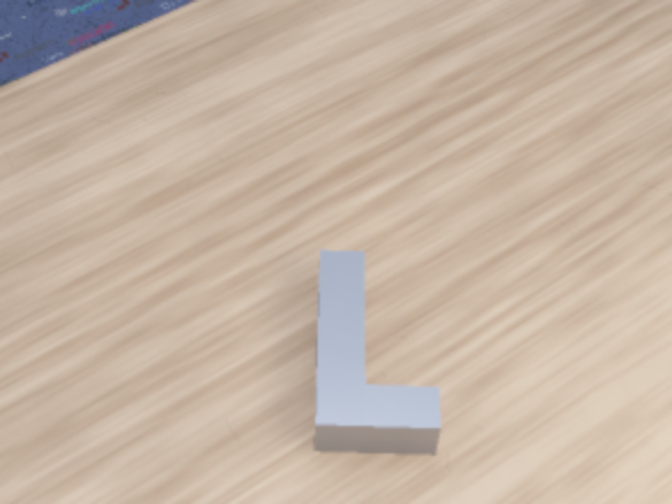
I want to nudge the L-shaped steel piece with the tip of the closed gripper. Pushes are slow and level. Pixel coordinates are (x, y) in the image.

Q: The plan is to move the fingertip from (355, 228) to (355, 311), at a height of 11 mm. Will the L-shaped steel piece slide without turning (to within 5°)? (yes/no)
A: yes
